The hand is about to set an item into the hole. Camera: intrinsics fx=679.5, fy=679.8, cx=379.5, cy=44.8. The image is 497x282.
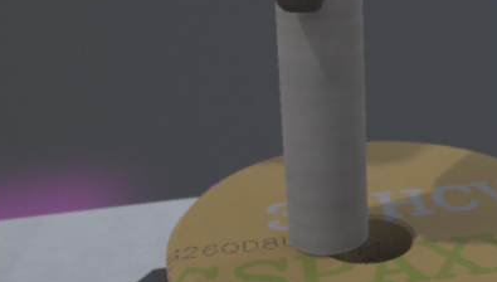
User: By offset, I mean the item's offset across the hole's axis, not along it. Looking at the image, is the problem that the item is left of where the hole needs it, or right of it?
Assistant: It's left of it.

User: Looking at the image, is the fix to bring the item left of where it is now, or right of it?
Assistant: The fix is to bring it right.

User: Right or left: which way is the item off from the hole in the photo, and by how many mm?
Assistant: Left, 5 mm
